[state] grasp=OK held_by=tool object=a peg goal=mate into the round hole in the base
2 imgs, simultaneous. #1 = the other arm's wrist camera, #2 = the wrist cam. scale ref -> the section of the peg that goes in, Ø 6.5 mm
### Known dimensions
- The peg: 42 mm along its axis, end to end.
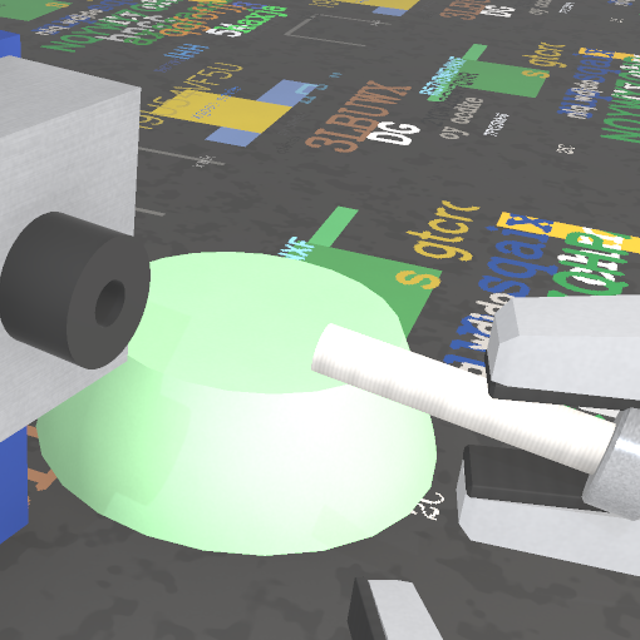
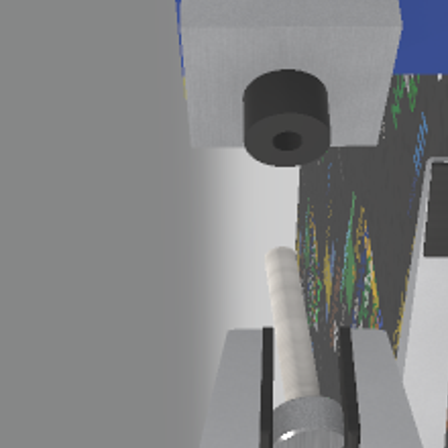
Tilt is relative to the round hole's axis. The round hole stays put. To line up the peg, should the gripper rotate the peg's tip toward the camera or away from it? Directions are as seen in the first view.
Rotate the tip 9° away from the camera.

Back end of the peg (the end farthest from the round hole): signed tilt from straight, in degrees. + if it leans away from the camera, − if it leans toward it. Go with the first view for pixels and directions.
9°

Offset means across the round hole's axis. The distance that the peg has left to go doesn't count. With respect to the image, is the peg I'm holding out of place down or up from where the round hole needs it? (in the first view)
up

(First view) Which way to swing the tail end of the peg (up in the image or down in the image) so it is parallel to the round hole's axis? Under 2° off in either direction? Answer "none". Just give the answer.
none

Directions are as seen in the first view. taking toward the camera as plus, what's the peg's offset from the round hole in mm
-0.9 mm
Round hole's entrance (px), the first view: x=110, y=303
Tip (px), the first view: x=321, y=347
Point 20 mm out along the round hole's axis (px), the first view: x=228, y=347
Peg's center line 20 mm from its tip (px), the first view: x=473, y=402
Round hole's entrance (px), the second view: x=287, y=141
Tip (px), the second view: x=280, y=256
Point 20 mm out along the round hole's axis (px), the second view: x=291, y=215
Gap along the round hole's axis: 31.9 mm
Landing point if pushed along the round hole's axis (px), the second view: x=274, y=133
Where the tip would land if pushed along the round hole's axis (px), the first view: x=123, y=276
